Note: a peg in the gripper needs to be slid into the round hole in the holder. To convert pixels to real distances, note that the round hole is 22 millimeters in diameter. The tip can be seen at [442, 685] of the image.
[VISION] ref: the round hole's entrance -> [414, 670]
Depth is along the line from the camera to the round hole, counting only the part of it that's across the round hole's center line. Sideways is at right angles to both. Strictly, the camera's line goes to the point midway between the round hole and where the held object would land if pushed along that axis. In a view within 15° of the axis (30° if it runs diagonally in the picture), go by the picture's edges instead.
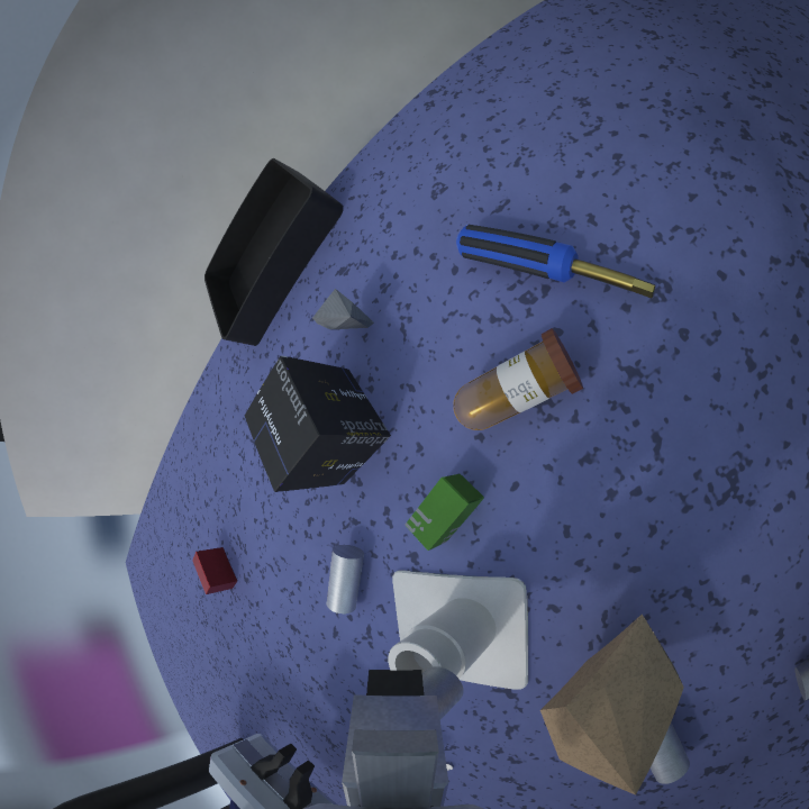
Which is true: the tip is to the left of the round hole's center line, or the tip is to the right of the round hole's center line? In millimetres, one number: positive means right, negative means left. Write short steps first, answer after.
Tip at [442, 685], round hole at [414, 670]
Gap along the axis ≈ 0.5 mm
Pushed straight in, it lands at [442, 684]
Its miss has a component of 29.5 px right
Scale that way ≈ 2.18 px/mm
Offset = 29.5 / 2.18 = 13.5 mm
So: 13.5
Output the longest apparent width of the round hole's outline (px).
47 px
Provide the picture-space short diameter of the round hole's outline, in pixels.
31 px
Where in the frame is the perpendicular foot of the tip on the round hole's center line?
[414, 671]
